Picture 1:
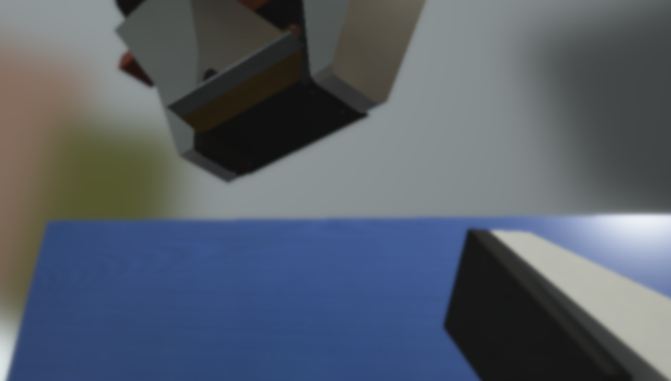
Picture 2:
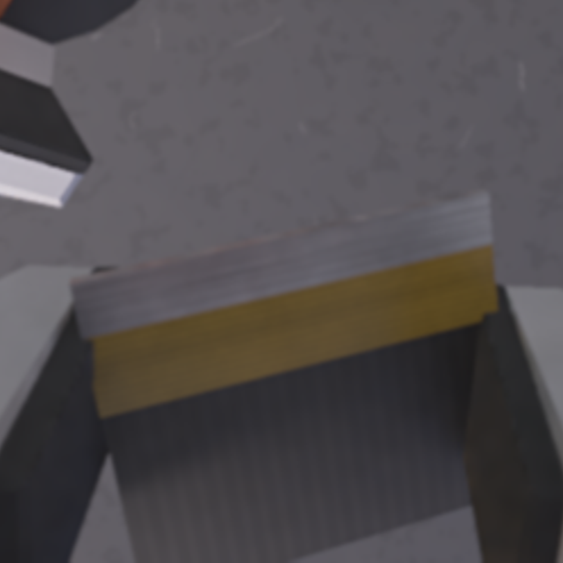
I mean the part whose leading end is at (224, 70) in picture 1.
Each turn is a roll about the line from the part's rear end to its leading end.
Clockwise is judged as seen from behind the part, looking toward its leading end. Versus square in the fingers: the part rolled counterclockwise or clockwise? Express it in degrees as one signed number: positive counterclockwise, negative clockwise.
-10
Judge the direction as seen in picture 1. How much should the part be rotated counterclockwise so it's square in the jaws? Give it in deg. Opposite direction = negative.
-10
